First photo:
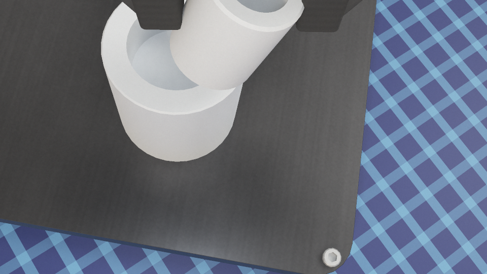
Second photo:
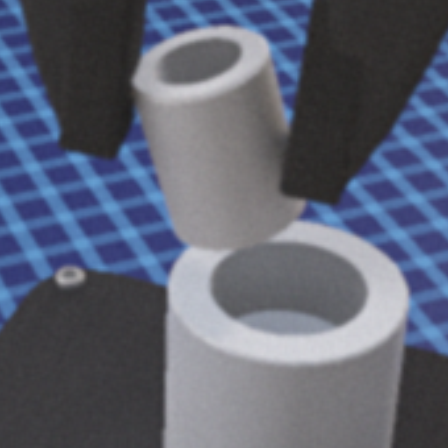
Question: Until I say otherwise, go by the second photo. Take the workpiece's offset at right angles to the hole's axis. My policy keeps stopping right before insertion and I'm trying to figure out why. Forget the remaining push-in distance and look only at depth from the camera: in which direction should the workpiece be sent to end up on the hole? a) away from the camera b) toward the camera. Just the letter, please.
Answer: b

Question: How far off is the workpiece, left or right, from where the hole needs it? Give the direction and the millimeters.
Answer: 7.5 mm left

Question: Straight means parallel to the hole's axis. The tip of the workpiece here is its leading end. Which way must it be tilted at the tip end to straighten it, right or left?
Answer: left

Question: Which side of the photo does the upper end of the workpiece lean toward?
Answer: The left.
